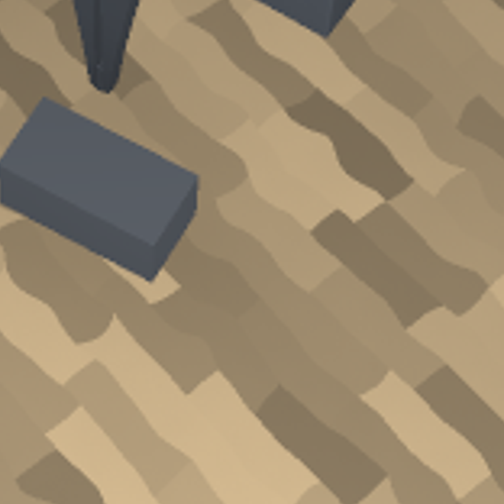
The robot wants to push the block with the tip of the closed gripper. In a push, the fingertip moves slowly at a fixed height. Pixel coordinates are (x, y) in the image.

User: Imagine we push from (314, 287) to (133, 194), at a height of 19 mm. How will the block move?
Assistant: It slides along with almost no turn.

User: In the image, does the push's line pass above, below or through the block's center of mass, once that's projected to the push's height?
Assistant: Through it

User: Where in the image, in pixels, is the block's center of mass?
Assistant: (97, 189)

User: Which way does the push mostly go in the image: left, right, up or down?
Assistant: left
